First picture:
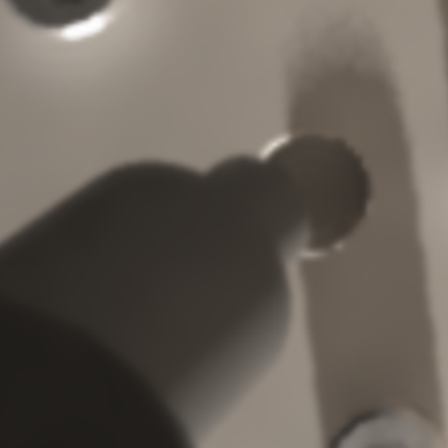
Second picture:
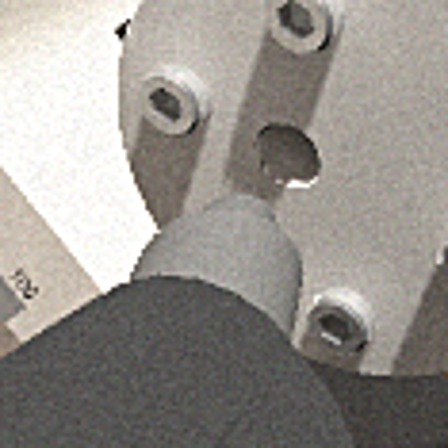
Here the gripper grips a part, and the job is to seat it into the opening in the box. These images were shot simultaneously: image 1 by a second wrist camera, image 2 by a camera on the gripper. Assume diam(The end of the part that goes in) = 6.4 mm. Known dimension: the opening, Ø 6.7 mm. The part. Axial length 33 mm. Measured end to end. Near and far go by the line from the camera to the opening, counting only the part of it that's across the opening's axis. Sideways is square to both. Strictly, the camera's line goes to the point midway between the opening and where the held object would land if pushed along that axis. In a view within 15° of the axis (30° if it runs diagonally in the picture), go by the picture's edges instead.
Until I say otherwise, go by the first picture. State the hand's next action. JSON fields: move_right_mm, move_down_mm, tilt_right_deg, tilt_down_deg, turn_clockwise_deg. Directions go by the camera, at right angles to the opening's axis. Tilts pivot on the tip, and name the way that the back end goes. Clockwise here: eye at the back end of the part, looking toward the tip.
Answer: {"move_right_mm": 1.9, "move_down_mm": 0.7, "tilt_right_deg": 23, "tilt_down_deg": -16, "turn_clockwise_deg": 0}
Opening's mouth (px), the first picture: (309, 193)
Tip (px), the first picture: (256, 211)
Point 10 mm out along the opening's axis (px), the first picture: (292, 227)
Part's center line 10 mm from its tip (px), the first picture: (141, 310)
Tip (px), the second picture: (237, 224)
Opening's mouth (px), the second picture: (287, 155)
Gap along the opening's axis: 9.1 mm
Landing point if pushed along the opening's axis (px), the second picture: (300, 172)
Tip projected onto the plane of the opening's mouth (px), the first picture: (275, 182)
